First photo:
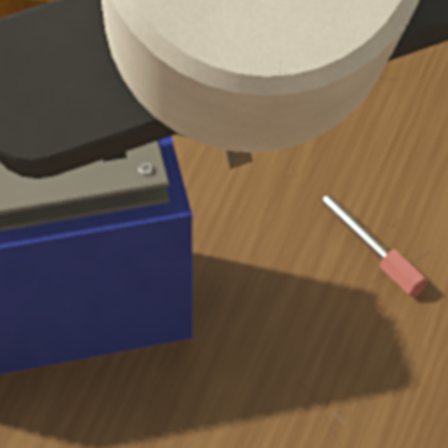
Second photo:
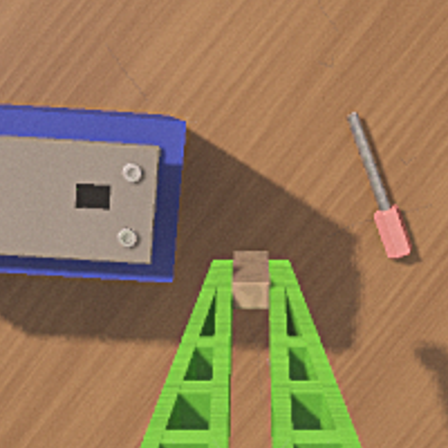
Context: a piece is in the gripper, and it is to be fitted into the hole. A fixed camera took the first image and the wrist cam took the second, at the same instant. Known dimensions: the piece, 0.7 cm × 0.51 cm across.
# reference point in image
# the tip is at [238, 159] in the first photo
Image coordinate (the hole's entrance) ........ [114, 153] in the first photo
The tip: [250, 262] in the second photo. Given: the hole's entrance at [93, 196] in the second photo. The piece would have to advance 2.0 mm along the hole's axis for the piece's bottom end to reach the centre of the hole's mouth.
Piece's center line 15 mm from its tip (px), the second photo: [250, 278]

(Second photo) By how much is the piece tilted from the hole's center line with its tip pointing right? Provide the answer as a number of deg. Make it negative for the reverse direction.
8.7

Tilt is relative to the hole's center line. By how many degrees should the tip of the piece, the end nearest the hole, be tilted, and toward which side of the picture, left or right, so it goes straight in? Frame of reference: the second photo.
8.7° to the left
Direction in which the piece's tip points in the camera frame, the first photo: [0.06, 0.51, 0.86]
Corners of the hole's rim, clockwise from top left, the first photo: [100, 147], [124, 143], [128, 158], [103, 162]
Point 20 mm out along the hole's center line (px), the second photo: [90, 208]
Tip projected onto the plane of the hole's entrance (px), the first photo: [238, 163]

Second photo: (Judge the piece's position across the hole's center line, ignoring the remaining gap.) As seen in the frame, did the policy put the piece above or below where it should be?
Below

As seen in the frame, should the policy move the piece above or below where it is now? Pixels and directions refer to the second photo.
Above
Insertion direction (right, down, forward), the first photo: [-0.07, 0.58, 0.81]
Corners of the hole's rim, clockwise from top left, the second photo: [76, 183], [111, 185], [109, 210], [75, 208]

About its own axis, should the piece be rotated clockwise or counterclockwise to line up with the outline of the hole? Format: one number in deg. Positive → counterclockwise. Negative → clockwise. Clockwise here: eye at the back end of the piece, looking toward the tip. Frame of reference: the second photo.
-5.6

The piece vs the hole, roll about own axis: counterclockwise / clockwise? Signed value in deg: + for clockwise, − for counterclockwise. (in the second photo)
-5.6
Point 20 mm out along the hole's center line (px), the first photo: [111, 109]

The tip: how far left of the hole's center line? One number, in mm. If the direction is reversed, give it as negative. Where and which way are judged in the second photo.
-33.0
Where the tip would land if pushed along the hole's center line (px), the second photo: [249, 260]

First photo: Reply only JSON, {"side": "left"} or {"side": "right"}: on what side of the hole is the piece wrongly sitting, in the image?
{"side": "right"}

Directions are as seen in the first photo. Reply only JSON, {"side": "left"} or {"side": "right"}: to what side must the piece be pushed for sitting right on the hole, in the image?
{"side": "left"}

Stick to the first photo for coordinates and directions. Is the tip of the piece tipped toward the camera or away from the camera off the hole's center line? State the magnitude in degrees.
Unclear from this view: probably between 20.0° toward and 8.0° away. I'd look again from closer, or from another side.

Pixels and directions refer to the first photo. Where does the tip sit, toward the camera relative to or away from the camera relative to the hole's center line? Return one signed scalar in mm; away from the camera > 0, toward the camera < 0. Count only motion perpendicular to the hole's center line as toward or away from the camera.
-4.2

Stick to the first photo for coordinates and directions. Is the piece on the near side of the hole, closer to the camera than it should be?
Yes
